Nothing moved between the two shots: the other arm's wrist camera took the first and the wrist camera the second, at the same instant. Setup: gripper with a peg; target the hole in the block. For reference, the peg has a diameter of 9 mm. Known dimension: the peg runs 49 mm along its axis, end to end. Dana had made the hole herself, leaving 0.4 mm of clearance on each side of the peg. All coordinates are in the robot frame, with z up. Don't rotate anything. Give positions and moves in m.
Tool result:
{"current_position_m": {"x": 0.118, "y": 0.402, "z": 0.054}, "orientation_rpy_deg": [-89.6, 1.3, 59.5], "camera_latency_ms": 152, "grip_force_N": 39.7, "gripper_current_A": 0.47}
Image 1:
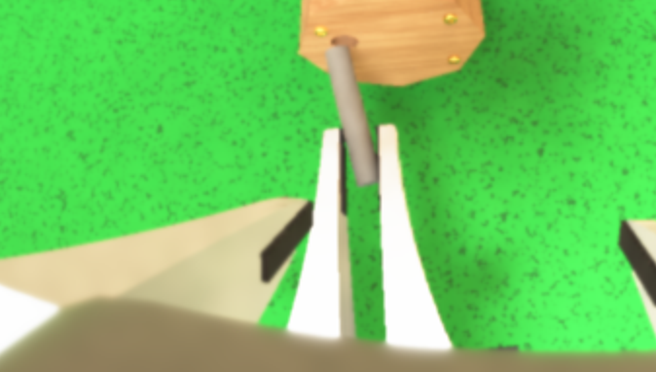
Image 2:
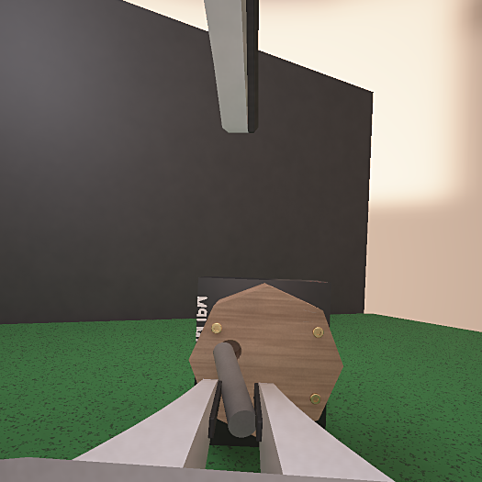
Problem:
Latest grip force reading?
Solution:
39.7 N
